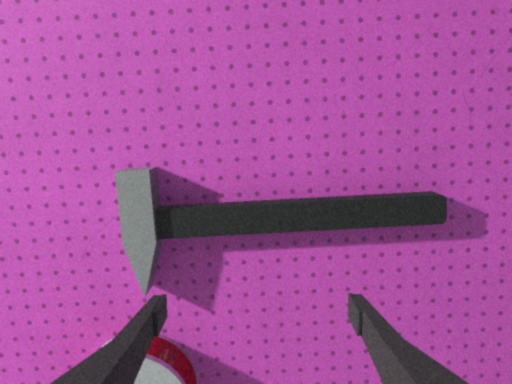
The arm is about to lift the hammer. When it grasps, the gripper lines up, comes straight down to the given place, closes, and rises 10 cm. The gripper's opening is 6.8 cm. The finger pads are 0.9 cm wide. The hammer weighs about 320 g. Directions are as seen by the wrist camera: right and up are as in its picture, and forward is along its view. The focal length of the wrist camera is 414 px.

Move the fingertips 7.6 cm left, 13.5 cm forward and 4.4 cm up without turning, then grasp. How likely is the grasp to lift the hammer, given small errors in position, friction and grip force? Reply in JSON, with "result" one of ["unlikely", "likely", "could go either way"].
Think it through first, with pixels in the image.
Open fingertips: (99, 189) and (196, 189)
Their height above the table: 0.8 cm
Way in: clear.
The fingers overlap it by 1.5 cm from their tips.
Width at the pads: 2.2 cm
Once gripped, the pads press on it head-on.
Weight: about 320 g
Center of mass: (162, 219), 2.6 cm horizontally from the middle of where it's gripped
The pads can hold that.
Answer: {"result": "likely"}

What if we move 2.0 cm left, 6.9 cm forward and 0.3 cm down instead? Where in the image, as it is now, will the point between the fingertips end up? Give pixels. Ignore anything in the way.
(219, 275)

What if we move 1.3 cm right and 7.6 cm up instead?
(292, 103)

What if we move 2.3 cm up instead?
(257, 244)

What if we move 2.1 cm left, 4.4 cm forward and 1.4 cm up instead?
(214, 251)

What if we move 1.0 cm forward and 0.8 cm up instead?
(257, 277)
